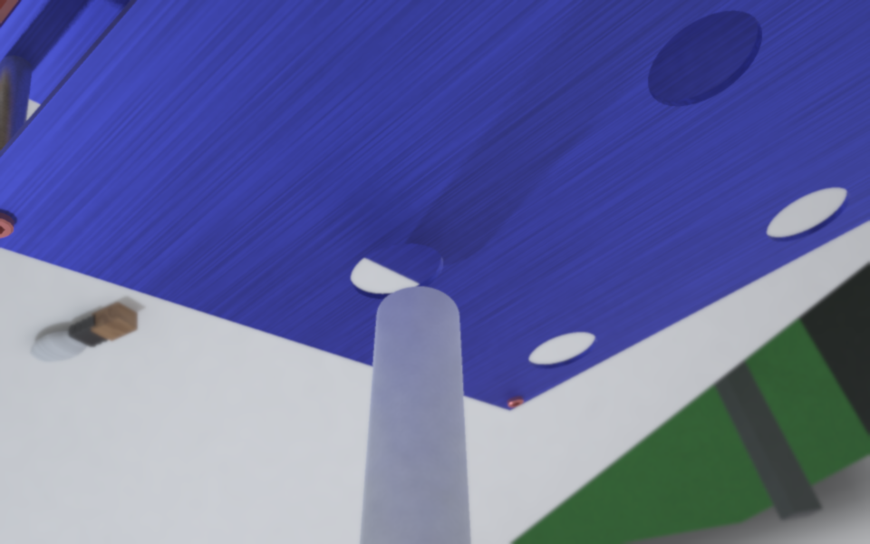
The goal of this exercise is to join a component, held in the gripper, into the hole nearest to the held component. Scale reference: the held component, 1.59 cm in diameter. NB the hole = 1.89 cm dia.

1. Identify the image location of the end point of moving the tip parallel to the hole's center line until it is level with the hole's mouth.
(407, 271)

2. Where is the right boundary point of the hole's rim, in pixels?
(442, 261)

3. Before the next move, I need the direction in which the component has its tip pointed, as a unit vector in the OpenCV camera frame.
[-0.01, -0.64, 0.77]

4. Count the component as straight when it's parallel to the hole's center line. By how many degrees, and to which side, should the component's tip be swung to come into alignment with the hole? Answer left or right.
10.4 degrees, left

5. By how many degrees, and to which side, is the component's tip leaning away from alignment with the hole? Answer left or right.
10.4 degrees, right

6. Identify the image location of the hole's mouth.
(397, 272)

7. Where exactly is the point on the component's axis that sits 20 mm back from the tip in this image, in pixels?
(417, 390)

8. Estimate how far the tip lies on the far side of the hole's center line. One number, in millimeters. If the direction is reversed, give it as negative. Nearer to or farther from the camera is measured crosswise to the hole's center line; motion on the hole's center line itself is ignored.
0.3

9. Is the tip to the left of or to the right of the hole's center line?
right

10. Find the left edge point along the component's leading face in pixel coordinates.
(386, 316)

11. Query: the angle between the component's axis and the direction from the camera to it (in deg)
42.6

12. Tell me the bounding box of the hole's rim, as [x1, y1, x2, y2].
[351, 243, 443, 299]

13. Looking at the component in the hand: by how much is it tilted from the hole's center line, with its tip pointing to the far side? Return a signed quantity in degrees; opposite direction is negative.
18.0

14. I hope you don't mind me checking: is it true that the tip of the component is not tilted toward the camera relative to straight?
Yes

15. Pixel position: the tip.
(418, 311)
